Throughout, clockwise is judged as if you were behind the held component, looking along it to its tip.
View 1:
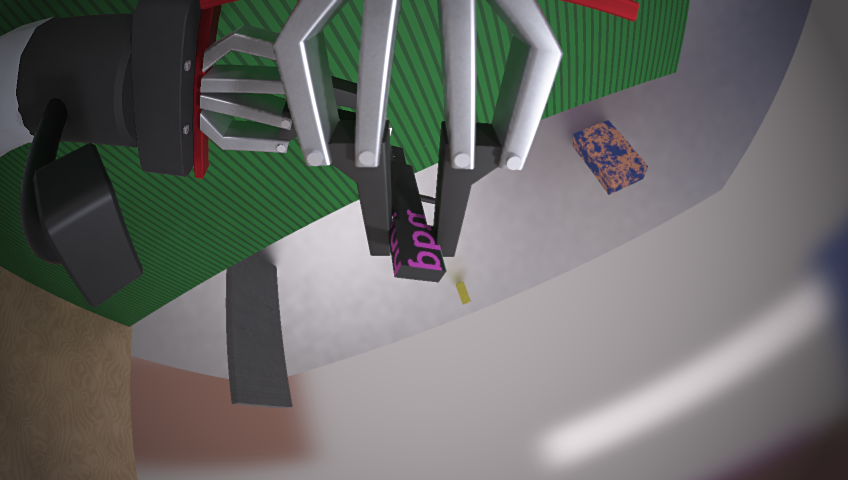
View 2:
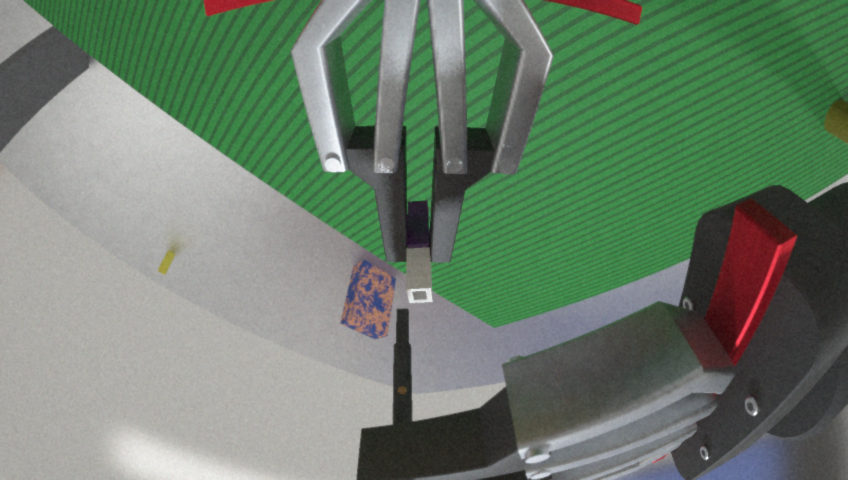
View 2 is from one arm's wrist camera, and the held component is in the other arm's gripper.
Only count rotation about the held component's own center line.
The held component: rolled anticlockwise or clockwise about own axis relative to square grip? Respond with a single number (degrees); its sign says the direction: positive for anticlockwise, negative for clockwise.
-21
